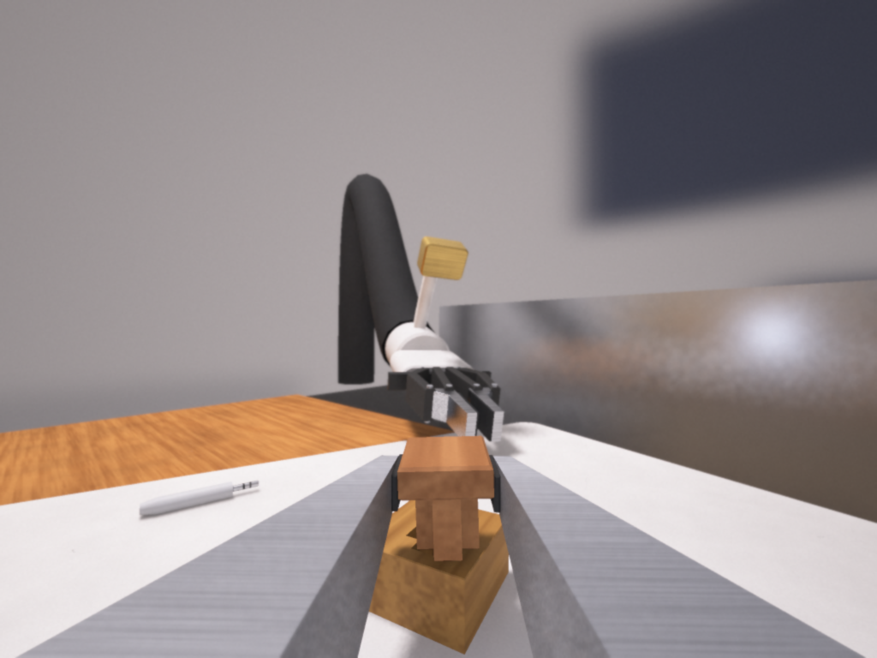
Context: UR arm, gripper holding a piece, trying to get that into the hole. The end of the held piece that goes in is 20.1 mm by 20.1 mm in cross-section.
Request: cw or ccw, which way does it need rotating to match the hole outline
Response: cw
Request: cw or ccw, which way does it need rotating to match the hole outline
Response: cw
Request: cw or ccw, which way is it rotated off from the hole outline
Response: ccw
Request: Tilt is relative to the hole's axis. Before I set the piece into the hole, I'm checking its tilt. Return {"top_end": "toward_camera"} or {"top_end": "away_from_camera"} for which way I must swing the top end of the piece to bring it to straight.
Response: {"top_end": "away_from_camera"}
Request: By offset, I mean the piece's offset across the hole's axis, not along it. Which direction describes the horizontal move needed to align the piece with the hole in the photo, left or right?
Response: Left
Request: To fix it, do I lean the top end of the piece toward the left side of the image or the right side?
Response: Right side
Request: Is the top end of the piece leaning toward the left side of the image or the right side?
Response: Left side
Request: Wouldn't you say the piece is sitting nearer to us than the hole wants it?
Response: Yes
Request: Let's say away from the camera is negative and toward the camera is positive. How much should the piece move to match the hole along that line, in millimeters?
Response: -6.8 mm
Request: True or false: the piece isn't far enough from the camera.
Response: True
